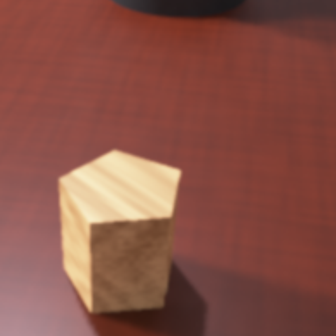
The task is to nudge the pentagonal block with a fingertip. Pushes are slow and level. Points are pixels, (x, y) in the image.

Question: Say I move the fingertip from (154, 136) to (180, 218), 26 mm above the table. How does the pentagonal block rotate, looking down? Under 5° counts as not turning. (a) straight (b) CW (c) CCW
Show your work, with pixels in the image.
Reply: In the image, it goes mostly down.
The center of mass is at (121, 233). Projected to the push's height, it's at (122, 212).
The push's line passes right of the center of mass.
Pushing down, right of the center of mass, turns it clockwise.
Answer: b
